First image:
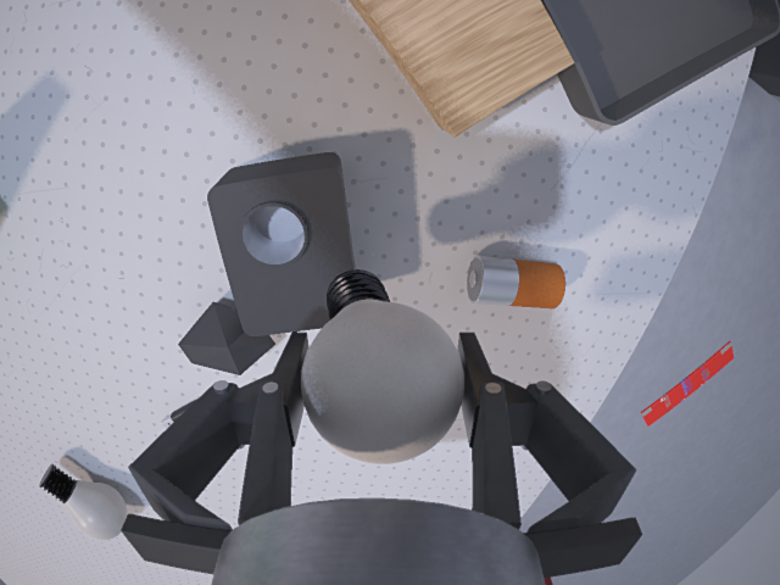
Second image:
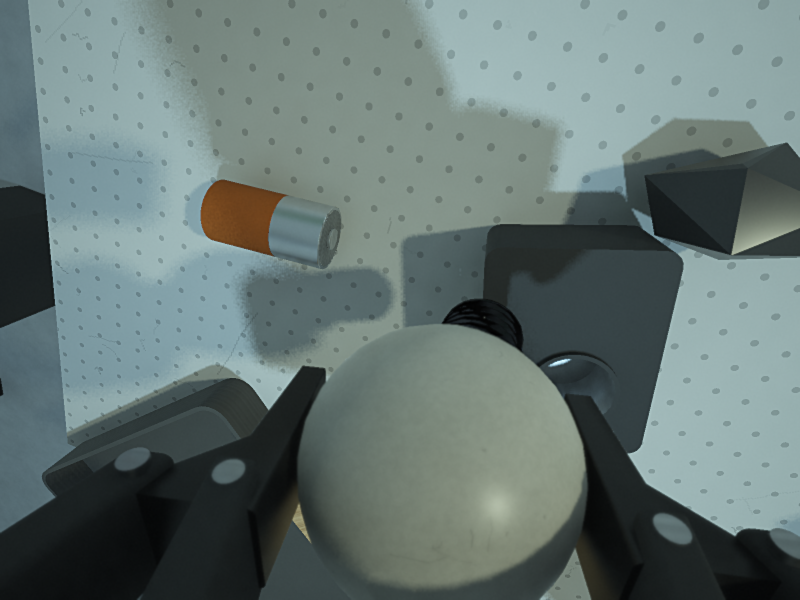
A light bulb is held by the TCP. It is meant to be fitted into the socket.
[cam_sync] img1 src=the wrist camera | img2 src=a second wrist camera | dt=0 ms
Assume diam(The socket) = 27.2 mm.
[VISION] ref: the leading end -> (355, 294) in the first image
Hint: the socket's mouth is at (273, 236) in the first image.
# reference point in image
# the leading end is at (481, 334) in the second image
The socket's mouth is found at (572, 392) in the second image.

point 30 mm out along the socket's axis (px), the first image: (262, 266)
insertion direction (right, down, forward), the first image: [-0.10, -0.49, 0.87]
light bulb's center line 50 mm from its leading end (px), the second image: (446, 435)
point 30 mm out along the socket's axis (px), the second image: (590, 453)
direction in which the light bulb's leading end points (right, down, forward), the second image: [0.32, -0.35, 0.88]
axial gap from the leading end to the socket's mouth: 12.6 mm
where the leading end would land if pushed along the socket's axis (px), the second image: (483, 317)
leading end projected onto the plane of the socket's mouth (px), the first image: (354, 281)
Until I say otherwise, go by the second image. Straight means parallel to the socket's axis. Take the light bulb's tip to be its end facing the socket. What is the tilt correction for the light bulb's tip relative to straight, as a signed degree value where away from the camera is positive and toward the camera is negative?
-2.7°
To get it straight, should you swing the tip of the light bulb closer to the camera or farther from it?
closer
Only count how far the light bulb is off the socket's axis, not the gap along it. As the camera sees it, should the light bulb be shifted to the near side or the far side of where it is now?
the far side
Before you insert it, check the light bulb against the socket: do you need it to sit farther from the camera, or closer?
Farther
